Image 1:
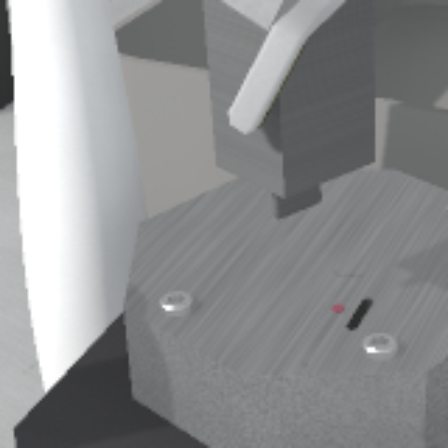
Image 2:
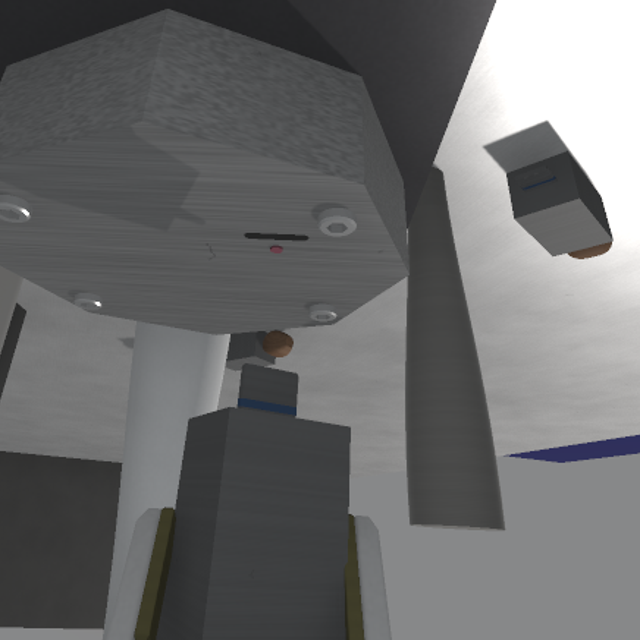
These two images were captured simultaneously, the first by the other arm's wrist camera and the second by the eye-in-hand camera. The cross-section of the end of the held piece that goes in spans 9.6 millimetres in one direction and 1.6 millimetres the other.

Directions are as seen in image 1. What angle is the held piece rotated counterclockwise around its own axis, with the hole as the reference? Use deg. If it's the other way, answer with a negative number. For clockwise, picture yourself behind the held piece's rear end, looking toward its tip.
-28
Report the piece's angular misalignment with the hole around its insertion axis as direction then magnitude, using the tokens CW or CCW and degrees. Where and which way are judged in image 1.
CW 28
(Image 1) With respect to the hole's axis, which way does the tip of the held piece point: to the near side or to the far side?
Near side
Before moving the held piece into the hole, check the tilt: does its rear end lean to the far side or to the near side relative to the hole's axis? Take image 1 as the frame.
Far side
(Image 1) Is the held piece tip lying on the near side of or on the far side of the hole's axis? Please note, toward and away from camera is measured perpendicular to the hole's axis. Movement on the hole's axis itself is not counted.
Far side
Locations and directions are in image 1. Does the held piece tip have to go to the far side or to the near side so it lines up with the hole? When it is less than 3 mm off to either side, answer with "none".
Near side
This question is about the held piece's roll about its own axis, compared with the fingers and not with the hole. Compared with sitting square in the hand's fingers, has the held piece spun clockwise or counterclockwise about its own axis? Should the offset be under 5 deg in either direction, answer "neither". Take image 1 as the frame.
Clockwise
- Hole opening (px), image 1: [359, 313]
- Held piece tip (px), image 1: [297, 209]
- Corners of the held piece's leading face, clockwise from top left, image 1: [273, 216], [315, 199], [321, 202], [279, 219]
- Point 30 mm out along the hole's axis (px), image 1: [361, 148]
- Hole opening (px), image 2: [276, 236]
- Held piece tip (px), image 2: [271, 369]
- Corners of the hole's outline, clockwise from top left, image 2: [244, 232], [308, 235], [307, 241], [245, 238]
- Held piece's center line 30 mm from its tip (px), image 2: [250, 599]
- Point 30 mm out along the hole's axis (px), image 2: [262, 444]
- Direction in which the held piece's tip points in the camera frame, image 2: [0.09, -0.89, 0.45]
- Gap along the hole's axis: 17.5 mm
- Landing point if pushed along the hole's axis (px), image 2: [277, 267]
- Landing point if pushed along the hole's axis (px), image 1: [299, 301]
